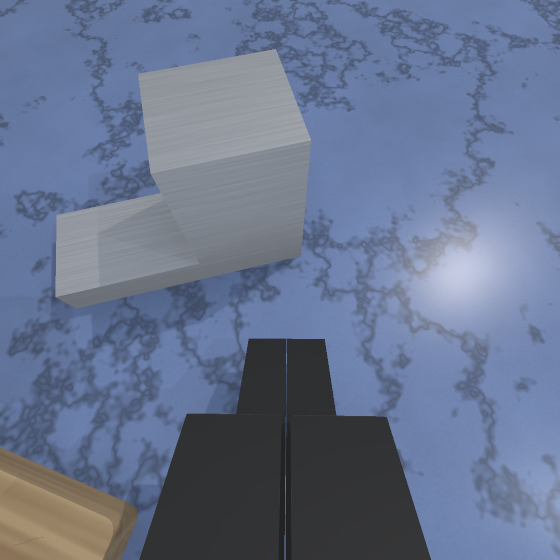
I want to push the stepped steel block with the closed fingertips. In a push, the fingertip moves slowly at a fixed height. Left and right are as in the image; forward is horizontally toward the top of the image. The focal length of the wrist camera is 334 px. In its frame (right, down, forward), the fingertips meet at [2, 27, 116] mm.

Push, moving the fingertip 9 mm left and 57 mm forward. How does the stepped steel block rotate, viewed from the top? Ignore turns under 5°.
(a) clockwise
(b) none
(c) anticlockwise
c

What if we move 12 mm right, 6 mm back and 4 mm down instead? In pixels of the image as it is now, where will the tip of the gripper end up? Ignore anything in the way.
[320, 376]

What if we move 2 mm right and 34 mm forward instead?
[290, 268]

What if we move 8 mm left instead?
[262, 358]

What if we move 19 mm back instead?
[286, 418]
